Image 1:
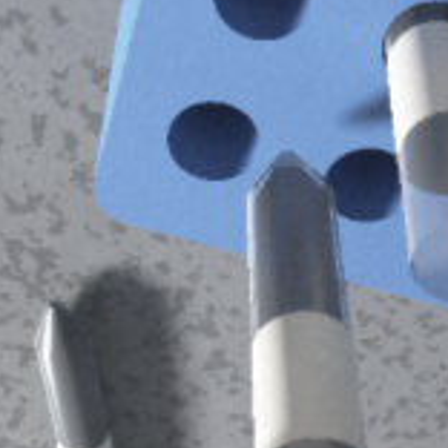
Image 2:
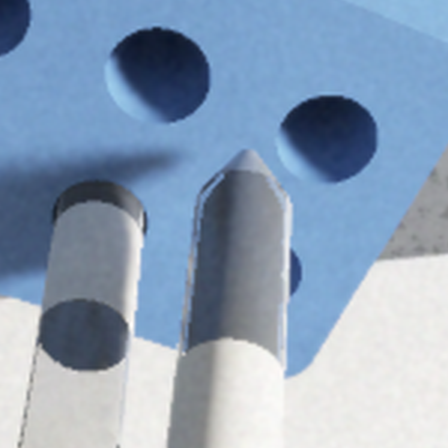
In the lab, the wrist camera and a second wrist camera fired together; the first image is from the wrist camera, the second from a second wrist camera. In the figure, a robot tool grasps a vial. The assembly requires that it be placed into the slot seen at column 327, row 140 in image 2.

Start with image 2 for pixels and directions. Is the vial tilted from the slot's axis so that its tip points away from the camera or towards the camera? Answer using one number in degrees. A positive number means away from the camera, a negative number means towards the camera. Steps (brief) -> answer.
Tip at (247,158)
30 mm back along its center line: (230,362)
If it were straight, that would be at (245,354)
The difference has a component of 7.7 px away from the camera
At about 8.59 px/mm, that's 7.7 / 8.59 = 0.9 mm
Its back end leans asin(0.9 / 30) = 2° that way, so its tip points towards the camera
=> -2
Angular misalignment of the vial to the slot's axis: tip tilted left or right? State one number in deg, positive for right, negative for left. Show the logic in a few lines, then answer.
Tip at (247,158)
30 mm back along its center line: (230,362)
If it were straight, that would be at (245,354)
The difference has a component of 15.2 px left
At about 11.38 px/mm, that's 15.2 / 11.38 = 1.3 mm
Its back end leans asin(1.3 / 30) = 2° that way, so its tip points right
=> 2
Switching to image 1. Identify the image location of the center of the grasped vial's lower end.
(287,159)
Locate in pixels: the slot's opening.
(213,142)
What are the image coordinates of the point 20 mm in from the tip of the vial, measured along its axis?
(296,270)
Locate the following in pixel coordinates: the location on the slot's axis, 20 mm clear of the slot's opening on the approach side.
(207,254)
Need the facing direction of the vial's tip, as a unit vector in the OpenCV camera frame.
[-0.07, -0.74, 0.67]
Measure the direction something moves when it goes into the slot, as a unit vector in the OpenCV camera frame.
[-0.02, -0.76, 0.65]
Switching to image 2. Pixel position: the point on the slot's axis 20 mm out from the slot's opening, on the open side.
(334,260)
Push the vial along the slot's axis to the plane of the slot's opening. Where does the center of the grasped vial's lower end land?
(247,138)
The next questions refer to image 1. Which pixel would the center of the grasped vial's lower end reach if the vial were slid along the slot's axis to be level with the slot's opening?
(287,140)
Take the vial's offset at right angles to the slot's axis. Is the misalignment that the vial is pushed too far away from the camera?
No
